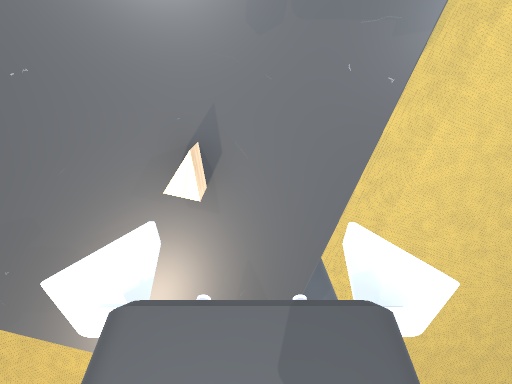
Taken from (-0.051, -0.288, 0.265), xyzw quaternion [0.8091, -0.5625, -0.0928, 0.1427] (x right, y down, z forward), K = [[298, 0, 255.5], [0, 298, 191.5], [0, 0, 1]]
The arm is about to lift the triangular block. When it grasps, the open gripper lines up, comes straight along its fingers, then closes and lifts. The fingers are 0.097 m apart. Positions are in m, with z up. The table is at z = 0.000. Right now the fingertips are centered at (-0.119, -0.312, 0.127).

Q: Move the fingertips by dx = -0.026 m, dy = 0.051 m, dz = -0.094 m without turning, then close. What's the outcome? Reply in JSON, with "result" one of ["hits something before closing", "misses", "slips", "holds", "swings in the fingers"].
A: {"result": "holds"}

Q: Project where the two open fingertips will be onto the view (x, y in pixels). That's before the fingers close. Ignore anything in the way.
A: (123, 186) and (241, 186)

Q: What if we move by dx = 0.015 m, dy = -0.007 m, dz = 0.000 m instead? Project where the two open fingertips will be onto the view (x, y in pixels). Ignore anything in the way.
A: (179, 212) and (371, 212)

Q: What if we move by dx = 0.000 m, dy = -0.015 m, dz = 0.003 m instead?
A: (184, 244) and (372, 245)

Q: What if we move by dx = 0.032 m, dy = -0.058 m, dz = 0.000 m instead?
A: (285, 214) and (474, 214)

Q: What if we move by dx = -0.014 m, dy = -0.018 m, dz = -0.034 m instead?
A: (195, 234) and (345, 235)

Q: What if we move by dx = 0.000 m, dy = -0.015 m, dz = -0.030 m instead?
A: (196, 217) and (353, 217)

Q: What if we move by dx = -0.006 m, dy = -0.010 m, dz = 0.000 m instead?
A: (174, 248) and (357, 248)

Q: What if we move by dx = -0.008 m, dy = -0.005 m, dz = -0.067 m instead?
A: (189, 201) and (320, 202)

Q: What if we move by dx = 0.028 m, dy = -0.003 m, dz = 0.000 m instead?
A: (179, 186) and (376, 187)
